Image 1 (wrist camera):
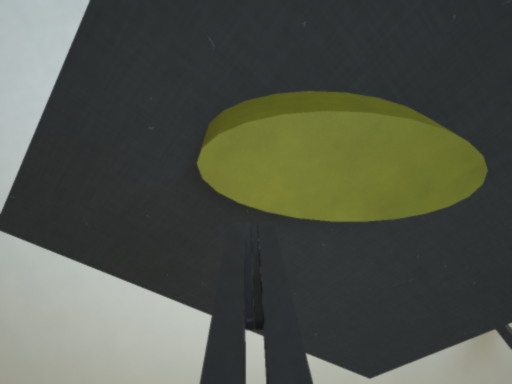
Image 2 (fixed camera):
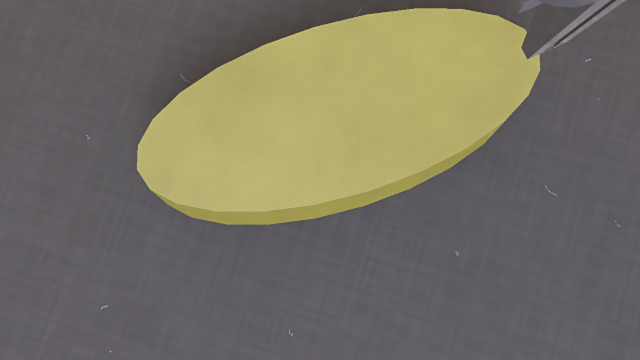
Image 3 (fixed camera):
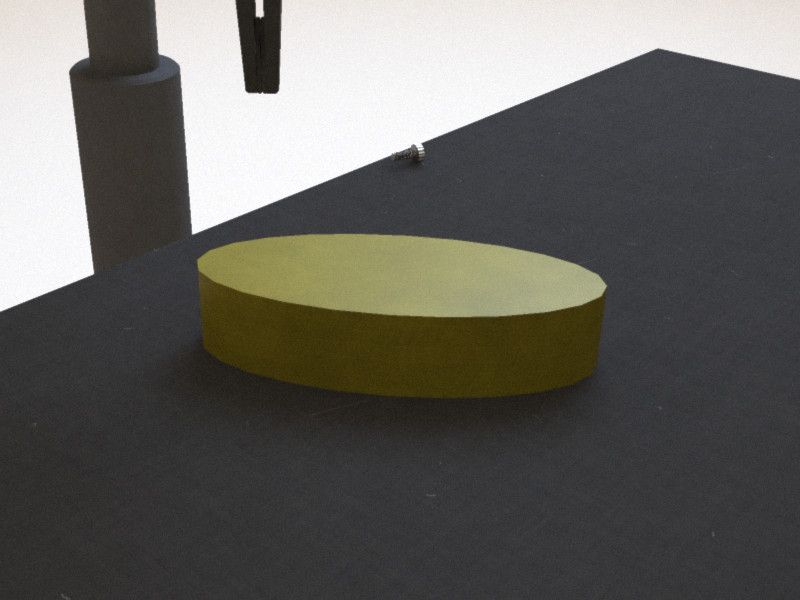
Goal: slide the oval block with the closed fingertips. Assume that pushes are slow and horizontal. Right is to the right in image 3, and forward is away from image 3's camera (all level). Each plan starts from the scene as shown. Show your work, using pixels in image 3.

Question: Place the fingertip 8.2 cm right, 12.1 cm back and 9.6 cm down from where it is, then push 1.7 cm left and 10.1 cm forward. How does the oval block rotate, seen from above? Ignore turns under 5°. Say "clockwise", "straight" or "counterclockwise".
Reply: Center of mass: (398, 312)
Path: (432, 404) to (394, 291)
Looking along the push, its line passes 0.1 cm left of the center of mass.
That leaves almost no lever to turn it.
Answer: straight

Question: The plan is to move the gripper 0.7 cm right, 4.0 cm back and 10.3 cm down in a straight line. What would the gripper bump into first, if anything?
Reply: Path of the gripper's tip: (262, 92) to (276, 322)
Height above the table: 12.5 cm to 2.2 cm
After 8.7 cm, a finger hits the oval block at (274, 275).
Answer: The oval block
